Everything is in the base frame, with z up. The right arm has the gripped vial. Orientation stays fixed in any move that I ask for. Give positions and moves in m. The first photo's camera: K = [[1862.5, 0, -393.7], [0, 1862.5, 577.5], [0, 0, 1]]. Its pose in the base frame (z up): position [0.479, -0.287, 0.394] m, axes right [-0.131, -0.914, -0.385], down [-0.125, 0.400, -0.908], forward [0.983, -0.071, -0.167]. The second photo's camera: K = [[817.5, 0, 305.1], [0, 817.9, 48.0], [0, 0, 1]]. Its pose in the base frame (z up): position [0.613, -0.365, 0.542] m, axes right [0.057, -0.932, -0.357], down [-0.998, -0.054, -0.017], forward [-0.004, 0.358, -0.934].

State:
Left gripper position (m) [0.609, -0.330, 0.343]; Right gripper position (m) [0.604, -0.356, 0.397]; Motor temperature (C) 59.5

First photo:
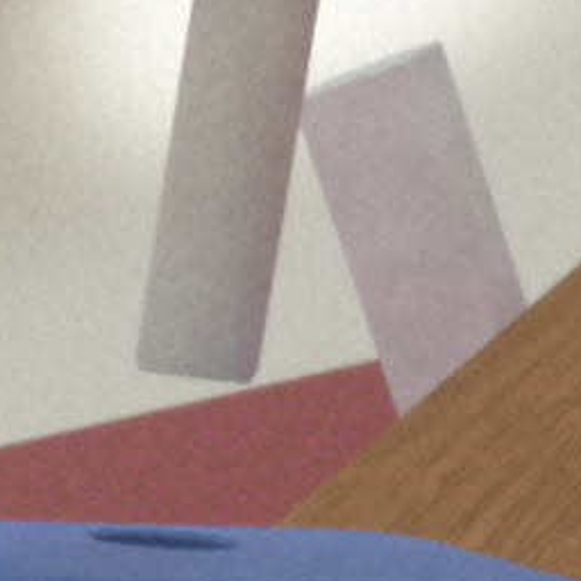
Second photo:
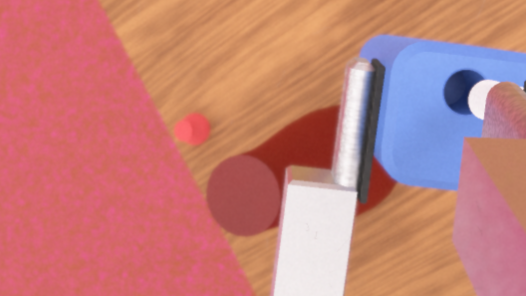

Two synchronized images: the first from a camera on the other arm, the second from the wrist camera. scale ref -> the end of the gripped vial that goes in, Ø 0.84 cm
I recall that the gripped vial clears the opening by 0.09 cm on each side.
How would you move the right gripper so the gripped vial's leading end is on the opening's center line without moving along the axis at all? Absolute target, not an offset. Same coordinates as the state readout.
[0.604, -0.355, 0.397]

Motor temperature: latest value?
59.5 C
